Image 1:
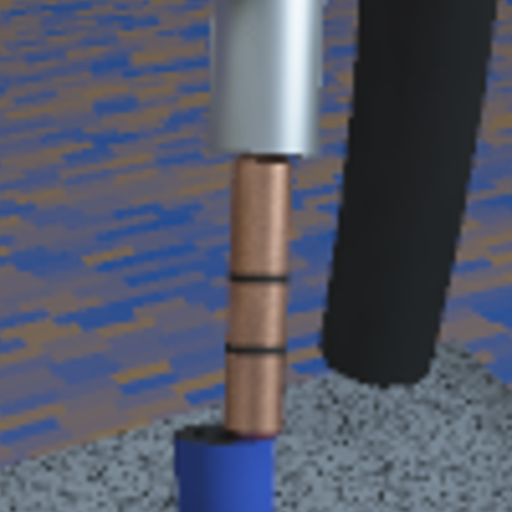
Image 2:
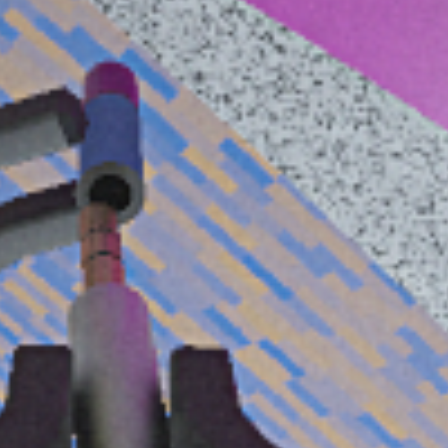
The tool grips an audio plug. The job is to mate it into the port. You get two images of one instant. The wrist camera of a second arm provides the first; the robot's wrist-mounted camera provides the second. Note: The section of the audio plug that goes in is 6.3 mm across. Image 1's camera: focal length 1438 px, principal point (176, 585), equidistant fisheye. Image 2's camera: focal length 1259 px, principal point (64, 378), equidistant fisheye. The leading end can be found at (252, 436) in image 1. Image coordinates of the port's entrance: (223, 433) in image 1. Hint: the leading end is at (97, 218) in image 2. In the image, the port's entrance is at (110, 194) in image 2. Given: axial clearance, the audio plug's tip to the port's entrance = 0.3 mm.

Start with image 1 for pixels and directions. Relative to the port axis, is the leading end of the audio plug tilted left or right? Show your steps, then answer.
Leading end at (252, 436)
30 mm back along its center line: (262, 154)
If it were straight, that would be at (249, 154)
The difference has a component of 14.1 px right
At about 9.66 px/mm, that's 14.1 / 9.66 = 1.5 mm
Its tail end leans asin(1.5 / 30) = 3° that way, so its leading end points left
Answer: Left
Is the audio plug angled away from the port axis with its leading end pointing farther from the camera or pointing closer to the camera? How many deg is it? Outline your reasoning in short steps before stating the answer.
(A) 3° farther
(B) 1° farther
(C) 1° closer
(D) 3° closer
If it were straight, the audio plug would be seen about 78° from end-on
It's seen about 81° from end-on
Its tail end leans 81 - 78 = 3° farther from the camera, so its leading end points closer to the camera
Answer: D
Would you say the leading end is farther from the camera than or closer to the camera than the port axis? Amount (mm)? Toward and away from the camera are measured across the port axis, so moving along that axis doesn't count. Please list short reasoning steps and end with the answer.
Image 1: leading end at (252, 436), port at (223, 433)
Image 2: leading end at (97, 218), port at (110, 194)
Let g be the gap along the axis, d the offset away from image 1's camera, and s the offset to the right in image 1
s ≈ 3.1 mm
In image 1 it looks -0.4 mm out along the axis: 0.98 g + 0.21 d = -0.4
In image 2 it looks -2.1 mm across the axis (right is positive): 0.94 d + 0.33 s = -2.1
Solving: g = 0.3 mm, d = -3.3 mm
Answer: Closer, 3.3 mm
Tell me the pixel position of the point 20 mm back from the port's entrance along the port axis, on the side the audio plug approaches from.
(220, 250)
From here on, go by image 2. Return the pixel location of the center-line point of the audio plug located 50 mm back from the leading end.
(118, 404)
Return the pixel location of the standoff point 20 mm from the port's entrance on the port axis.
(110, 253)
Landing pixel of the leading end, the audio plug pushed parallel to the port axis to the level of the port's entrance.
(97, 217)
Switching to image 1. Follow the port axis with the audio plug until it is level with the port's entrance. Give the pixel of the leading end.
(252, 439)
